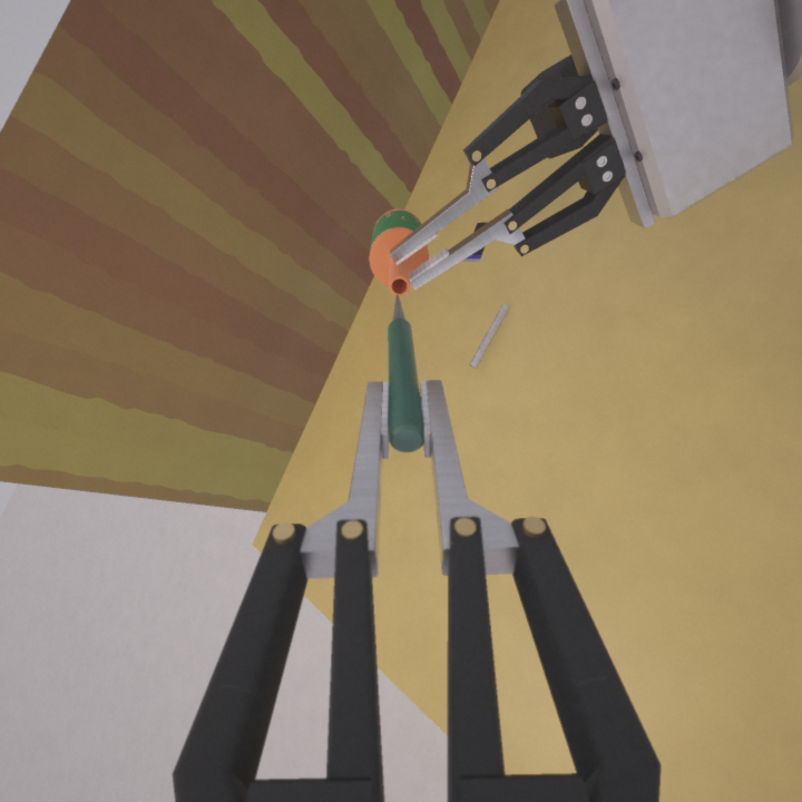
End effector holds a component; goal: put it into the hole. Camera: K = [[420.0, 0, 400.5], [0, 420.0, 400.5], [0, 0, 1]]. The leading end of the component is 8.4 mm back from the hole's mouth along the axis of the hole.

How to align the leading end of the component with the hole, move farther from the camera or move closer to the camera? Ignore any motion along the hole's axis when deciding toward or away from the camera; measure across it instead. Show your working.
Leading end at (397, 296), hole at (399, 286)
Gap along the axis ≈ 8.4 mm
Pushed straight in, it lands at (397, 290)
Its miss has a component of 3.6 px farther from the camera
Scale that way ≈ 1.77 px/mm
Offset = 3.6 / 1.77 = 2.0 mm
Answer: closer
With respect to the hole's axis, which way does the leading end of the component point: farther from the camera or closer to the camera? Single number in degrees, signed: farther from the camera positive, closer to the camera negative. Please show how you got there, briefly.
Leading end at (397, 296)
50 mm back along its center line: (400, 337)
If it were straight, that would be at (397, 340)
The difference has a component of 3.5 px closer to the camera
At about 2.06 px/mm, that's 3.5 / 2.06 = 1.7 mm
Its rear end leans asin(1.7 / 50) = 2° that way, so its leading end points farther from the camera
Answer: 2
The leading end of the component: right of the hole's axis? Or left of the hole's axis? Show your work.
Leading end at (397, 296), hole at (399, 286)
Gap along the axis ≈ 8.4 mm
Pushed straight in, it lands at (397, 290)
Its miss has a component of 2.2 px left
Scale that way ≈ 1.83 px/mm
Offset = 2.2 / 1.83 = 1.2 mm
Answer: left
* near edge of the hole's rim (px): (399, 278)
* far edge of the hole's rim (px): (399, 294)
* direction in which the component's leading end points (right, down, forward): [-0.03, -0.56, 0.82]
